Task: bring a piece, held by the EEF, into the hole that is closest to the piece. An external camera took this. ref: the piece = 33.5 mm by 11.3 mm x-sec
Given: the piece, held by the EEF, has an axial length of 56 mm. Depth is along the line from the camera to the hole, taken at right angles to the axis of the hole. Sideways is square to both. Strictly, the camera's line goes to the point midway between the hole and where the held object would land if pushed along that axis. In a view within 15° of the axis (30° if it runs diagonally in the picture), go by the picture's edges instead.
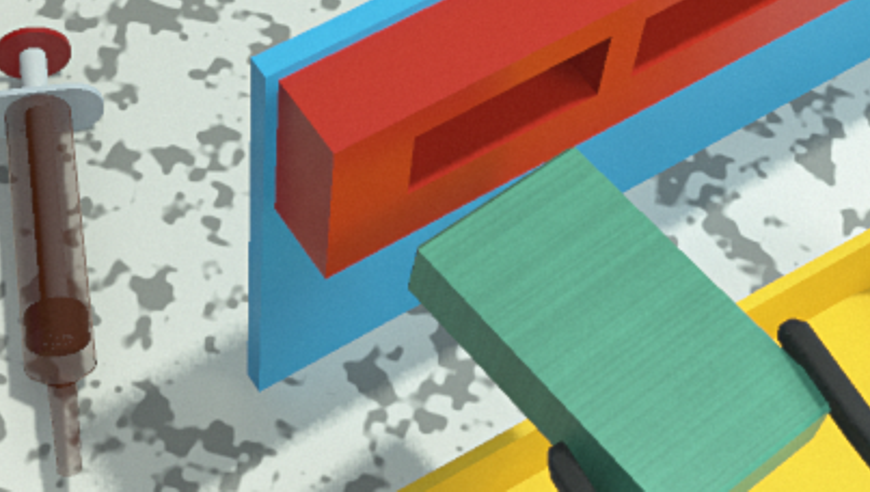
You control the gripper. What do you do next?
Tilt the piece's tail end 5.4° to the left and 4.4° nearer to the camera, pivoting on its tip. Roll it 4.3° anticlockwise, as seen from its tail end. Move the piece 12.5 mm to the right. Then slide it straight in.
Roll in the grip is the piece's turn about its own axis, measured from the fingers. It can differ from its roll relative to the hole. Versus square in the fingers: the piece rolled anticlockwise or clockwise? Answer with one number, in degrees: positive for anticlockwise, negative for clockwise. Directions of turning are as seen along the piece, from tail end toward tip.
-16.3
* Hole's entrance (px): [509, 115]
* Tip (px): [488, 213]
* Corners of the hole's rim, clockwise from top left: [414, 137], [612, 36], [597, 94], [407, 194]
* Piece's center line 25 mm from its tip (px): [598, 326]
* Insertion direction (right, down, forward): [-0.52, -0.66, 0.54]
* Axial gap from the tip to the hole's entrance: 10.8 mm
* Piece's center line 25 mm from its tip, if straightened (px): [584, 334]
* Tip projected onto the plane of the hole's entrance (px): [449, 164]
